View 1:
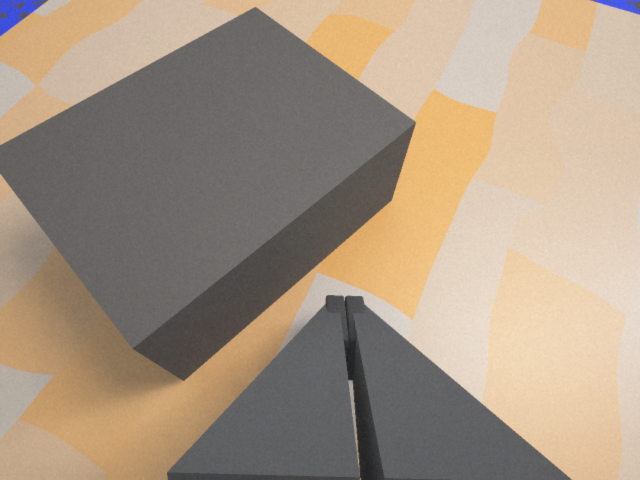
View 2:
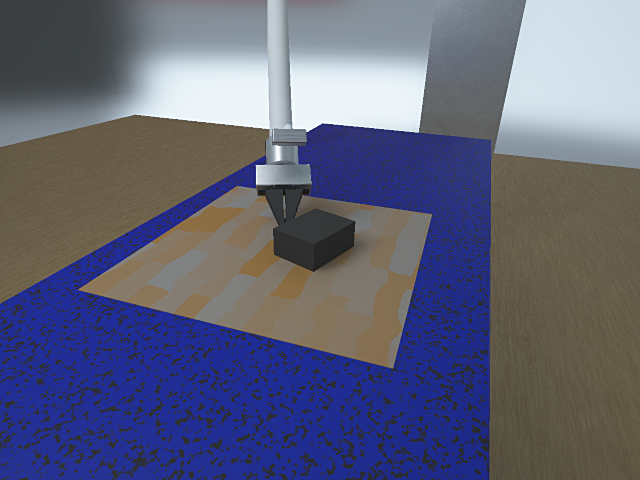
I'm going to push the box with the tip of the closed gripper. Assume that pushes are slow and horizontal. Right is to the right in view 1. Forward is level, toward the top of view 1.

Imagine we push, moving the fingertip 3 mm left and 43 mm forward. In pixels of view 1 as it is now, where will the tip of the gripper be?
(333, 208)

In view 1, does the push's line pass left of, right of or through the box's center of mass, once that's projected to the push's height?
Right of it

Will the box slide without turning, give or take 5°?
No.

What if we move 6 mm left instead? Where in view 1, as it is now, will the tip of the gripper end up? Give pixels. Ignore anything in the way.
(325, 313)
